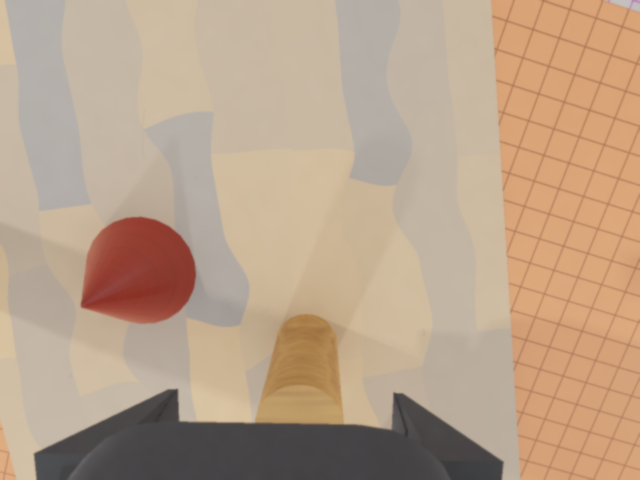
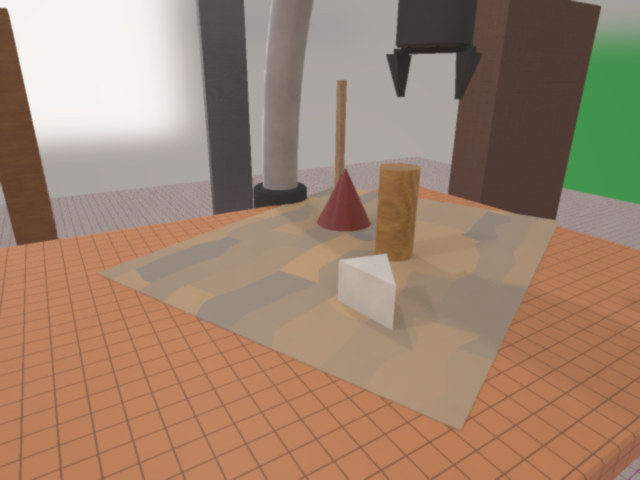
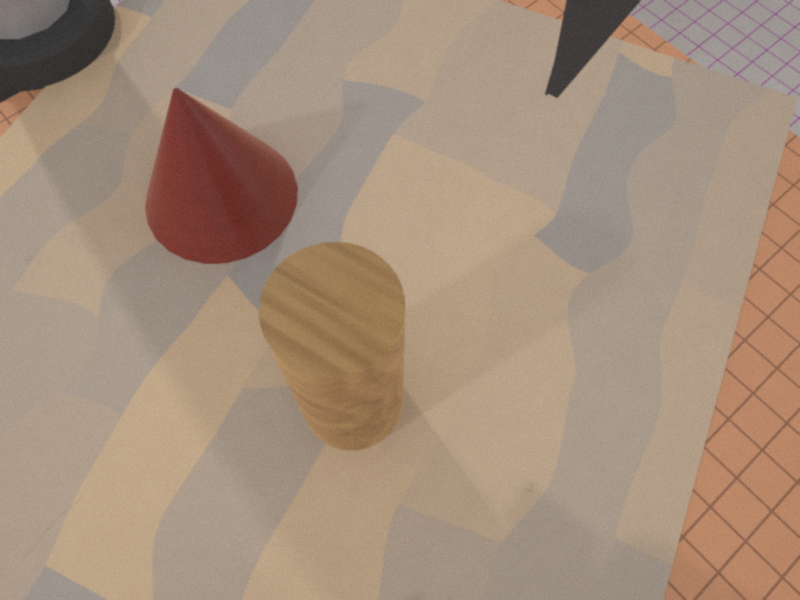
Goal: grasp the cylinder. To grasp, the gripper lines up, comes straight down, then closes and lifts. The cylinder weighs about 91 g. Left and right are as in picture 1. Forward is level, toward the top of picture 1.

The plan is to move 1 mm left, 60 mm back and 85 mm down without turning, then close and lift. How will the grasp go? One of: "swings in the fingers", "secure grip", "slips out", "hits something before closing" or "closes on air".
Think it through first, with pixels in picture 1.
Open fingertips: (234, 424) and (361, 426)
Their height above the table: 85 mm
Way in: clear.
The fingers overlap it by 16 mm from their tips.
Width at the pads: 42 mm
Once gripped, the pads press on it about 10° from head-on.
Weight: about 91 g
Center of mass: (303, 377), 10 mm horizontally from the middle of where it's gripped
The pads can hold that.
Answer: secure grip
